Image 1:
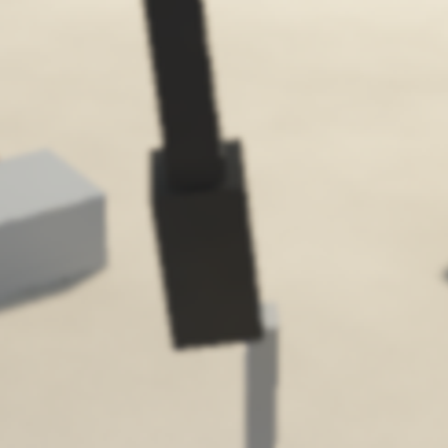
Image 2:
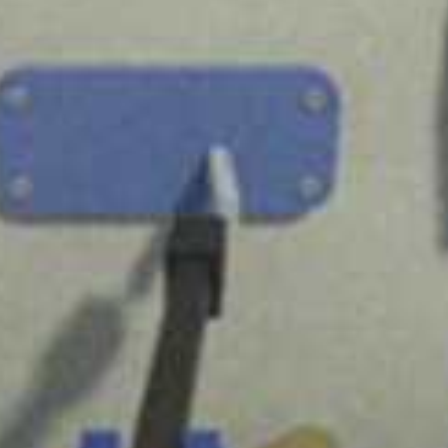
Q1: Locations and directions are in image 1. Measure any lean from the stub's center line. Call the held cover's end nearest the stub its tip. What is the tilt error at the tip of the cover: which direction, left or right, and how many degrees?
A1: Right, 7.1°
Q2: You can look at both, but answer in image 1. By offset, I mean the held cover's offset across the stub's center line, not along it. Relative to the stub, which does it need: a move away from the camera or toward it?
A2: away
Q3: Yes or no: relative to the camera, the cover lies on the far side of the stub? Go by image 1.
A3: No
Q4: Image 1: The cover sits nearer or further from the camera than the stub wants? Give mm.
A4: Nearer, 5.1 mm.
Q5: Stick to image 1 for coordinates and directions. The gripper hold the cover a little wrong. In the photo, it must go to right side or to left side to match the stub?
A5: Right side
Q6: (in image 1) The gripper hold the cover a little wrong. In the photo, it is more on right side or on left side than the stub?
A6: Left side
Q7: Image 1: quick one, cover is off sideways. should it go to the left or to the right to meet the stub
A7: to the right
